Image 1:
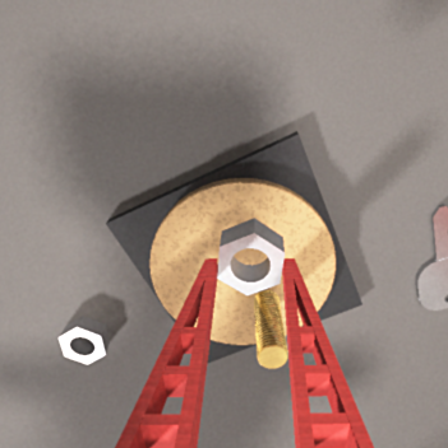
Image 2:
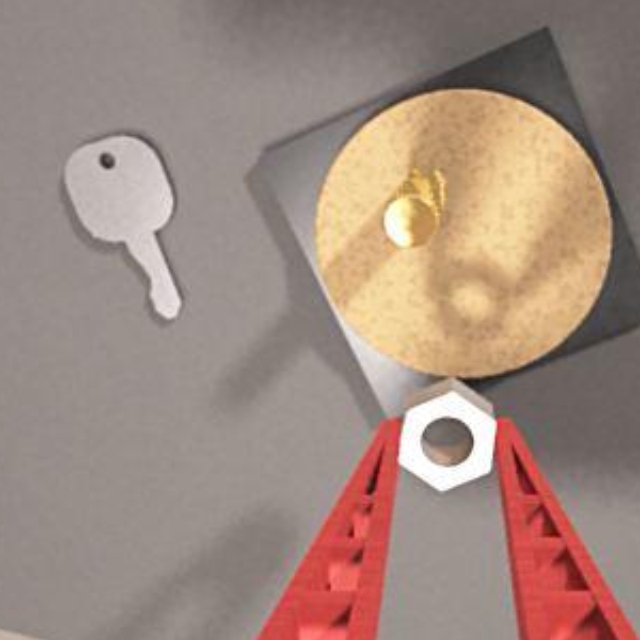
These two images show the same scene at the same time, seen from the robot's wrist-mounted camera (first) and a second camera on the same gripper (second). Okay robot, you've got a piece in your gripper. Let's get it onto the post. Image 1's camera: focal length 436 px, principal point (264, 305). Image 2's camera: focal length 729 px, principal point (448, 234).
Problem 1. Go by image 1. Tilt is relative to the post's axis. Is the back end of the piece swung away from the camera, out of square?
Yes
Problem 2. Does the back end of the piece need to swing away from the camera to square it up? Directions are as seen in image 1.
No
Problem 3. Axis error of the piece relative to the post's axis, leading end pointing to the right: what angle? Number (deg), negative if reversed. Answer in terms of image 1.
3
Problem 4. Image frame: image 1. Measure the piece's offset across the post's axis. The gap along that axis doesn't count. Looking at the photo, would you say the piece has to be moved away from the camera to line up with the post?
Yes
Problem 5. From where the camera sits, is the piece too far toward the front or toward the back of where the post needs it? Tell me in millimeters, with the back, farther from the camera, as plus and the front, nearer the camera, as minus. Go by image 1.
-39.1 mm
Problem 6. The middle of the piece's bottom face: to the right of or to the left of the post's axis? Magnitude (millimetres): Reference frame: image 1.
3.4 mm left
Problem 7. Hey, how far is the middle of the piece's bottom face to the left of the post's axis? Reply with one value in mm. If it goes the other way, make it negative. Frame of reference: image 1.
3.4
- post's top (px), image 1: (272, 357)
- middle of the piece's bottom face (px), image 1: (251, 248)
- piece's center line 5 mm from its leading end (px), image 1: (250, 258)
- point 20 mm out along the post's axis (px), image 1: (277, 404)
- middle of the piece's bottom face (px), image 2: (447, 422)
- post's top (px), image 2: (411, 221)
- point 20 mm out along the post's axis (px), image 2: (399, 250)
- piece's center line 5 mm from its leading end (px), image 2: (447, 433)
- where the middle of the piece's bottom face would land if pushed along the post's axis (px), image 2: (447, 420)
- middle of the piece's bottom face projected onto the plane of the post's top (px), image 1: (250, 247)
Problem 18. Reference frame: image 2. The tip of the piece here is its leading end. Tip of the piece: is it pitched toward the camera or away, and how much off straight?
Away, 5°
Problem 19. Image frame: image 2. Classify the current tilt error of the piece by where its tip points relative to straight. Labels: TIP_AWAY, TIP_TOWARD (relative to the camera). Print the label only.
TIP_AWAY
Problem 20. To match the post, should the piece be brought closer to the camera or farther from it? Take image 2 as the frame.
Closer
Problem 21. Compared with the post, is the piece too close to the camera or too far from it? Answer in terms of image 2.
Too far
